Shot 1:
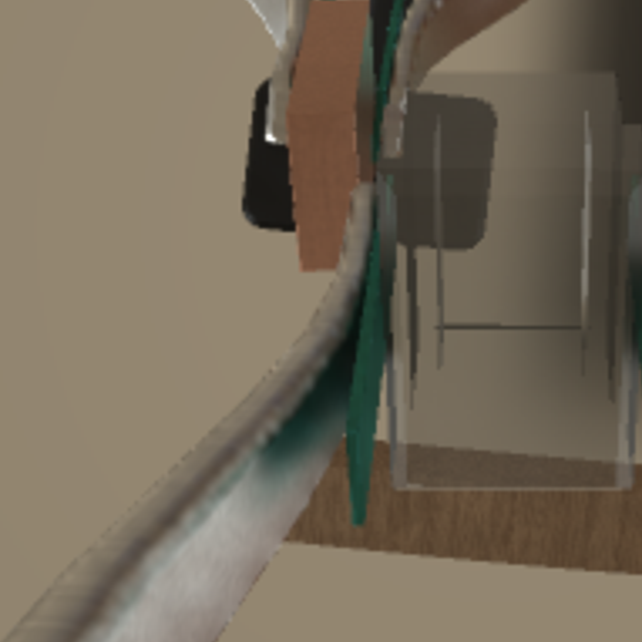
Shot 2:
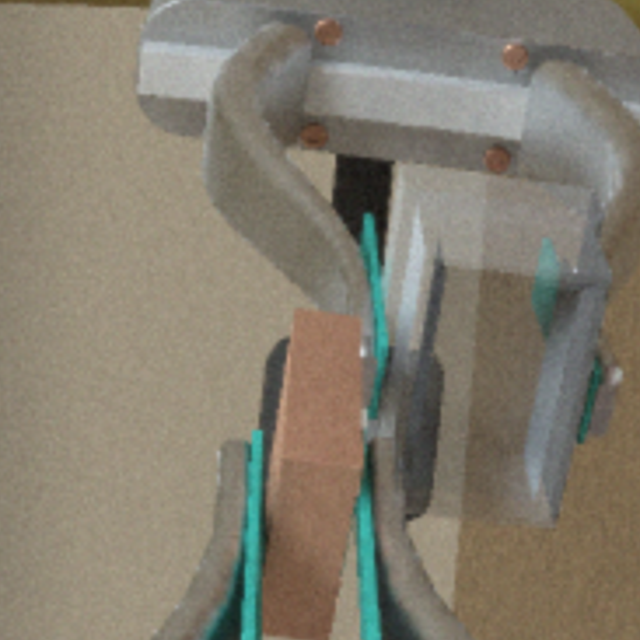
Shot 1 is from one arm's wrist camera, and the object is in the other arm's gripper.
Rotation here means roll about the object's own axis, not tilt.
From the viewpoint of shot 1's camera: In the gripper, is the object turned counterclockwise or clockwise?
Counterclockwise
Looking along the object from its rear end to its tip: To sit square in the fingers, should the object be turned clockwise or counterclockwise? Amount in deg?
Counterclockwise, 9.3°
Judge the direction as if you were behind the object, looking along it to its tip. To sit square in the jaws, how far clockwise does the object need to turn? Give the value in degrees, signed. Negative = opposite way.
-9.3
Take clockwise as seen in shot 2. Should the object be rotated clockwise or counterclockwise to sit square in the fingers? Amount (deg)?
Counterclockwise, 9.3°
